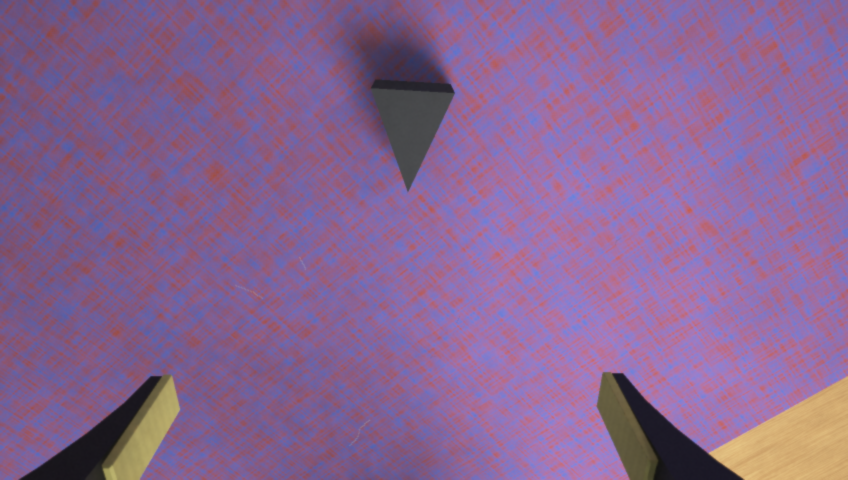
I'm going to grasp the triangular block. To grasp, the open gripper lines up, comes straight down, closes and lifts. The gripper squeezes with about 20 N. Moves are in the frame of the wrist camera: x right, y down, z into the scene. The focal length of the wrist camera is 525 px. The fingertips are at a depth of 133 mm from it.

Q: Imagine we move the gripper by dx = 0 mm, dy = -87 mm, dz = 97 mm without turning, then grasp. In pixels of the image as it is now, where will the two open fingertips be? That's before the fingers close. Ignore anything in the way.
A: (280, 128) and (525, 129)

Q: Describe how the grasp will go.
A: A finger catches its edge, and pushes it aside.
